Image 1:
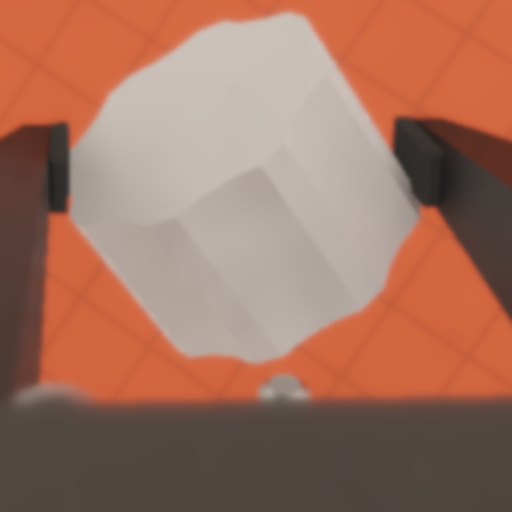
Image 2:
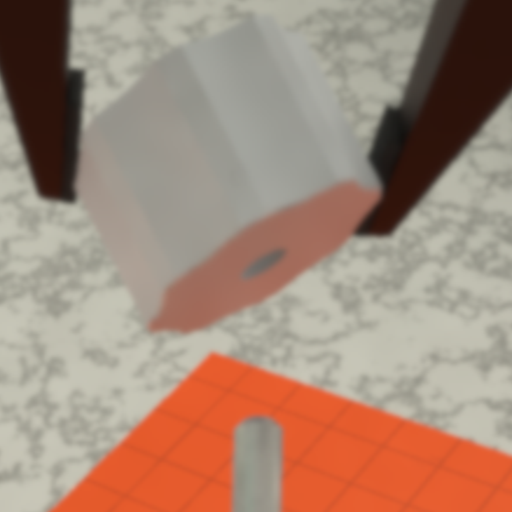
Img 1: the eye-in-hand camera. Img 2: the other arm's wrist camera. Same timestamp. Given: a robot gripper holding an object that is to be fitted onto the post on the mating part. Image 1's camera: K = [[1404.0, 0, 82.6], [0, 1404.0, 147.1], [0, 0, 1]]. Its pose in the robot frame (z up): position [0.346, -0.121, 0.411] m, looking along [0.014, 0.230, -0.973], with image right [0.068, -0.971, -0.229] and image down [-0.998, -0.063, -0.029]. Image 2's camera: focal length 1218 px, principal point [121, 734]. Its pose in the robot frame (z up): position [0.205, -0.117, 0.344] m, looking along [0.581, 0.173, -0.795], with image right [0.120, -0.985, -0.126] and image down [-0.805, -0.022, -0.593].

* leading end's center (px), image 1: [286, 252]
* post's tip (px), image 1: [284, 384]
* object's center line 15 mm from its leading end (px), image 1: [216, 155]
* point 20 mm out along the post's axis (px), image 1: [286, 245]
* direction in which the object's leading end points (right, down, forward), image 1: [0.55, 0.70, 0.45]
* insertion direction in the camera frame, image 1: [0.07, 0.84, 0.54]
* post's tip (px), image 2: [258, 420]
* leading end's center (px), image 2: [263, 264]
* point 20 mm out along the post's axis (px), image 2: [263, 255]
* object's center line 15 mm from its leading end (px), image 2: [206, 153]
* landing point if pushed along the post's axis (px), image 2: [259, 420]
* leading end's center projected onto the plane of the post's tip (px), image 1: [284, 384]

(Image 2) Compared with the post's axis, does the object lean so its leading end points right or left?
right

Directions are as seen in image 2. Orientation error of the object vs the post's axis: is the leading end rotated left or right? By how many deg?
right, 29°

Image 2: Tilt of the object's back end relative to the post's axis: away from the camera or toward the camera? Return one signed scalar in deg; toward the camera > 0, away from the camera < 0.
6
